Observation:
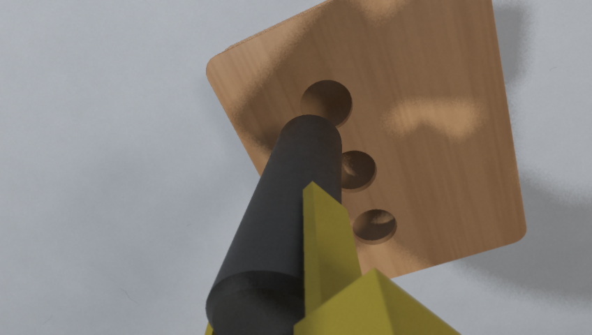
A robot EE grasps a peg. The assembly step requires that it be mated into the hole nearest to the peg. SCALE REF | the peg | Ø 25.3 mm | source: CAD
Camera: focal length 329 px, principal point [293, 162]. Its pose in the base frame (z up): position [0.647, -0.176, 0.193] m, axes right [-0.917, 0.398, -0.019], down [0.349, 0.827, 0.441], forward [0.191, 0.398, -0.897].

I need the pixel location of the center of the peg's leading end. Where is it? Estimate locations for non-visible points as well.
[310, 142]
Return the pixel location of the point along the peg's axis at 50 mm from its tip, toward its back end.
[294, 217]
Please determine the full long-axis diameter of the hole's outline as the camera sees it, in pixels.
53 px
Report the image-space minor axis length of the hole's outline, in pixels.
51 px
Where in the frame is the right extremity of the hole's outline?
[352, 101]
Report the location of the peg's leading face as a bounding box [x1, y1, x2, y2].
[284, 117, 336, 166]
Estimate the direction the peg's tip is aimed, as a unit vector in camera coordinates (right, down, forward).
[0.13, -0.46, 0.88]
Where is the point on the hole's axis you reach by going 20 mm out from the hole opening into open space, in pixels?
[329, 119]
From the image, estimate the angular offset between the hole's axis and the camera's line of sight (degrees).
17°
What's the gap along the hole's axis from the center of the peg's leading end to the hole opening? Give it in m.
0.033 m
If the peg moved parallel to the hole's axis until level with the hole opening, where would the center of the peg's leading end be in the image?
[308, 117]
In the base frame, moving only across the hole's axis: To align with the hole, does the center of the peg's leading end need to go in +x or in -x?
-x
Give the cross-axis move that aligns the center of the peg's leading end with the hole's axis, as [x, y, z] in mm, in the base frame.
[-10.1, -1.5, 0.0]
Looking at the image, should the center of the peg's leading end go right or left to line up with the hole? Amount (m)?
right, 0.009 m
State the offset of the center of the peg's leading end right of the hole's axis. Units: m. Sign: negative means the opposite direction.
-0.009
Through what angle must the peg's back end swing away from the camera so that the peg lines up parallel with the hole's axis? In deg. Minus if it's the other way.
0
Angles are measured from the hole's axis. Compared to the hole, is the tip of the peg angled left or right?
Right.
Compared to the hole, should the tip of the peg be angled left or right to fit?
Left.
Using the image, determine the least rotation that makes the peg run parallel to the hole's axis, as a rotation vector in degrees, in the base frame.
[-2, -6, 0]
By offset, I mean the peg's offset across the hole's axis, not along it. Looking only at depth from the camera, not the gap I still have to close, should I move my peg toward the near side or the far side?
Toward the near side.
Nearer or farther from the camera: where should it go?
nearer
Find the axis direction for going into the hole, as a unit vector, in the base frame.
[0.00, 0.00, -1.00]
